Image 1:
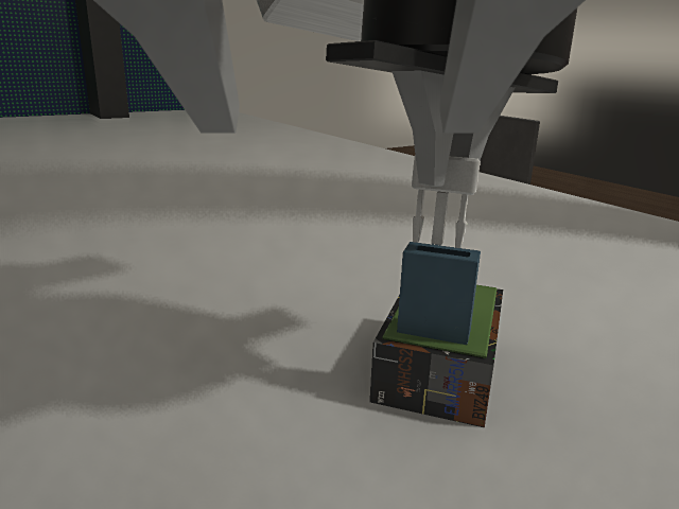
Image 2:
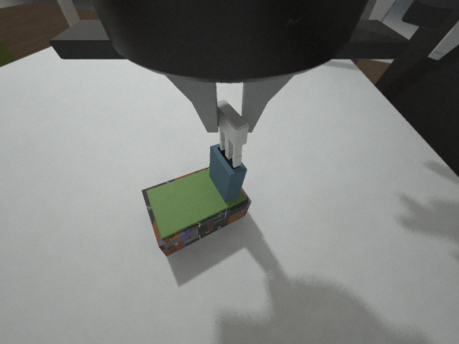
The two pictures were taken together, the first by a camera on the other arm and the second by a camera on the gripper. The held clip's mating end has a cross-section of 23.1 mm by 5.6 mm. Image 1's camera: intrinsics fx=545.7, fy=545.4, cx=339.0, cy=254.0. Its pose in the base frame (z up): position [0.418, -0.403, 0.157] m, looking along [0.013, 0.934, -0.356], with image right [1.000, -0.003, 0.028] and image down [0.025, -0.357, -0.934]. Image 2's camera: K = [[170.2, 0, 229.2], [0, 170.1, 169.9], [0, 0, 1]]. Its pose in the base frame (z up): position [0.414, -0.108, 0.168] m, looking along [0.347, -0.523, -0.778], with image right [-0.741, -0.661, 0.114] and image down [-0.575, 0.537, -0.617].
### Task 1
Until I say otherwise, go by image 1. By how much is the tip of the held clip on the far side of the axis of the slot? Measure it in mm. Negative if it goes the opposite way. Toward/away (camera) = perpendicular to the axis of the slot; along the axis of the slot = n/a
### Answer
0.3

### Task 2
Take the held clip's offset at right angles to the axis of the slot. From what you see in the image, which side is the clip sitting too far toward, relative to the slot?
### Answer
The left

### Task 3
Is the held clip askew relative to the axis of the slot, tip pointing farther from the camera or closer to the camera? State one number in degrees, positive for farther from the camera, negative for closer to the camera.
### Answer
-7.4

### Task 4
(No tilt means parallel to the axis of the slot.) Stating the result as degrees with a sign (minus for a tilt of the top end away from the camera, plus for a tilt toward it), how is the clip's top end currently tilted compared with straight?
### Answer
-7.4°

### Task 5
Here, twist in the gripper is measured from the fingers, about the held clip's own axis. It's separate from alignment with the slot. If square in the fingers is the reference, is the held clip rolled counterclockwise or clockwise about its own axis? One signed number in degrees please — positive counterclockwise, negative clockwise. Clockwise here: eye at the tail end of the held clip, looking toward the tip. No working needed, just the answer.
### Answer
29.9
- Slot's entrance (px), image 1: (442, 251)
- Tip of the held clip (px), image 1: (437, 243)
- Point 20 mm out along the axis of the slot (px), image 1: (446, 206)
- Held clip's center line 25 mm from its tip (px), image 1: (443, 186)
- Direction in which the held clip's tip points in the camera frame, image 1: [-0.07, 0.97, 0.24]
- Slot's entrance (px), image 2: (228, 156)
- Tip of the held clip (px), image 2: (230, 156)
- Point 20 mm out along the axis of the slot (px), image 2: (231, 136)
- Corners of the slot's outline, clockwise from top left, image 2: (216, 147), (224, 145), (240, 166), (232, 169)
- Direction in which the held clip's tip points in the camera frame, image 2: [0.00, 0.57, 0.82]
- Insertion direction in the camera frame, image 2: [-0.11, 0.62, 0.78]
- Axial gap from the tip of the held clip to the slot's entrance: 3.0 mm
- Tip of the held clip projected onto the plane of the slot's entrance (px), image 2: (229, 159)
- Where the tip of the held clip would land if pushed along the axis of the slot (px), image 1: (436, 250)

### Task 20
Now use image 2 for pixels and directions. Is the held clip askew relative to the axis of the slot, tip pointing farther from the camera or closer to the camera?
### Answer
Farther

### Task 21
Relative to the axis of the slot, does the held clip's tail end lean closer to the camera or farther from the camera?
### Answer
Closer
